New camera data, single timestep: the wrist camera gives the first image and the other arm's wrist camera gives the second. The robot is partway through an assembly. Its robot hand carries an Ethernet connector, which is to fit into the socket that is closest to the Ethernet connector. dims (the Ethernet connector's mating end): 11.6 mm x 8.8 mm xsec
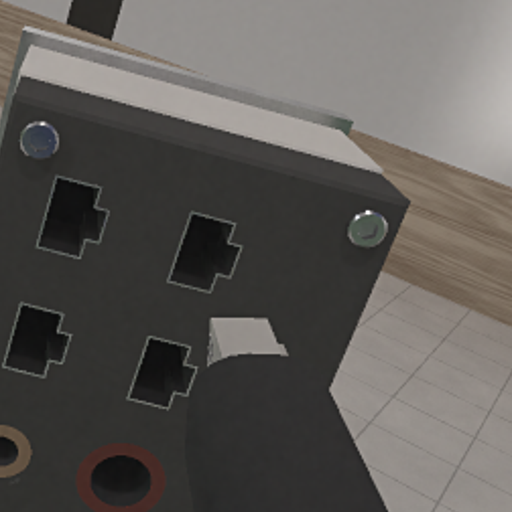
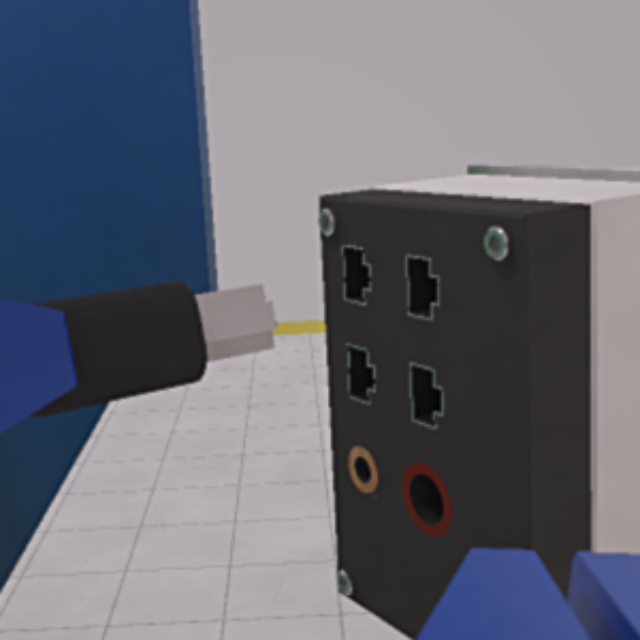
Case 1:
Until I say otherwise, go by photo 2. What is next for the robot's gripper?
Twist the Ethernet connector 15 degrees clockwise, as seen from its rear end. Then slide it straight in.
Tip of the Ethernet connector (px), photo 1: (234, 360)
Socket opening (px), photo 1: (201, 253)
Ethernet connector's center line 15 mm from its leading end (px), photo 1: (255, 425)
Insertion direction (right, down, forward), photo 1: [0.04, -0.37, 0.93]
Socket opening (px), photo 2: (419, 287)
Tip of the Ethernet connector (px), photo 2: (260, 317)
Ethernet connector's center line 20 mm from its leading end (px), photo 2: (159, 336)
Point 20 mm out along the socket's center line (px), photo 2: (337, 303)
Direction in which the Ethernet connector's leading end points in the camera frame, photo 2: [0.84, -0.14, 0.52]
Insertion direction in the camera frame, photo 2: [0.84, -0.14, 0.52]
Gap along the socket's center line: 37.0 mm
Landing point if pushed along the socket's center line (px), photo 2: (419, 287)
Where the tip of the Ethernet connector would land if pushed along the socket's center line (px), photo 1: (201, 252)
